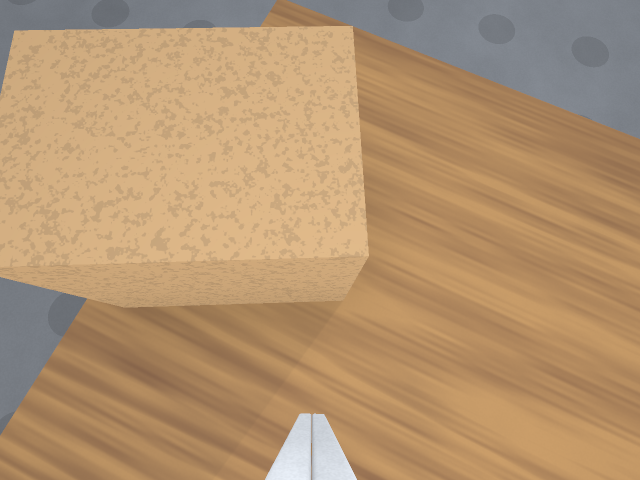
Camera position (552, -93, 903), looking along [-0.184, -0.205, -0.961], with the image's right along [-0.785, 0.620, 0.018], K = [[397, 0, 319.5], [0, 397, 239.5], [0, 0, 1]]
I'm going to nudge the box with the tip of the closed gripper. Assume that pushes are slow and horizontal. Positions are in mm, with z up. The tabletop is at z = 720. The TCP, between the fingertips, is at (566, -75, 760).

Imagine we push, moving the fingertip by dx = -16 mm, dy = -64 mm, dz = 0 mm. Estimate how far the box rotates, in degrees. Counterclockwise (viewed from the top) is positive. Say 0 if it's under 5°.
0

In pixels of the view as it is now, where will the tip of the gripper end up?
(238, 248)
